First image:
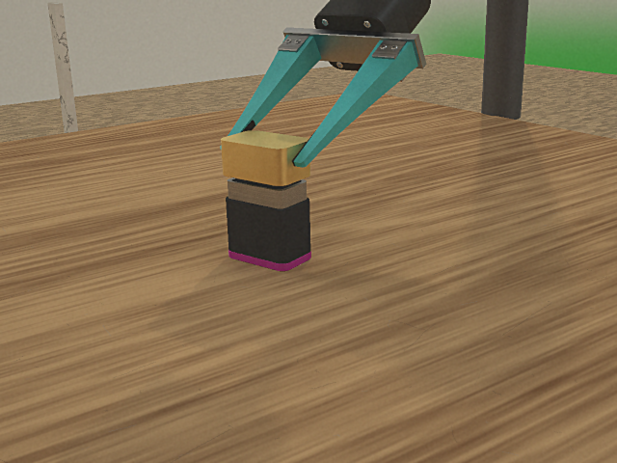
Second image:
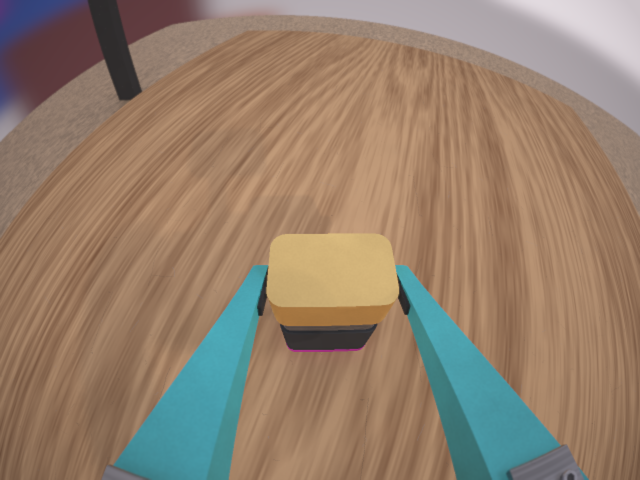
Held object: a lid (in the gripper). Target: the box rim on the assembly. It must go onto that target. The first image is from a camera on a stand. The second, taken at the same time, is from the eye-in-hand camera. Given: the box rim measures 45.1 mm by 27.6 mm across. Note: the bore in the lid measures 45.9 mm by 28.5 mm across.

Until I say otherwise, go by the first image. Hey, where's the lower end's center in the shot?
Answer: (266, 174)
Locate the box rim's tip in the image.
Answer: (266, 180)
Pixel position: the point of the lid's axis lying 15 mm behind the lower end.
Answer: (265, 151)
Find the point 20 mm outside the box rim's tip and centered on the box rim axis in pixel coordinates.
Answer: (265, 149)
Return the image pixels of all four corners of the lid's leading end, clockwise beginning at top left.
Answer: (218, 175), (252, 163), (314, 174), (282, 187)
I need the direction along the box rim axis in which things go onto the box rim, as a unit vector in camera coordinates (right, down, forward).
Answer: [0.02, 0.94, 0.33]
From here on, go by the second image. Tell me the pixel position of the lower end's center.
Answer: (330, 292)
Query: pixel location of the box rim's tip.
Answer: (329, 295)
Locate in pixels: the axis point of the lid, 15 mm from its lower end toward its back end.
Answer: (331, 276)
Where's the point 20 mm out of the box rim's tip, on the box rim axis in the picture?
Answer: (332, 275)
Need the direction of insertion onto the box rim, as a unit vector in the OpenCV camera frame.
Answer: [-0.02, 0.58, 0.82]
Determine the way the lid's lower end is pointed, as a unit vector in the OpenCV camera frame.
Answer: [-0.02, 0.58, 0.82]
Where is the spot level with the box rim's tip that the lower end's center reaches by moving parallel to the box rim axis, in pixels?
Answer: (329, 295)
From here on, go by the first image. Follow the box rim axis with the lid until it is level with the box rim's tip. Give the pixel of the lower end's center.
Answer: (266, 180)
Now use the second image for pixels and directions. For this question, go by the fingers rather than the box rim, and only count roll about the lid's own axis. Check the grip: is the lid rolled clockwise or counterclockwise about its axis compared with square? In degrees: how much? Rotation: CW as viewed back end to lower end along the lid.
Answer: Counterclockwise, 1°
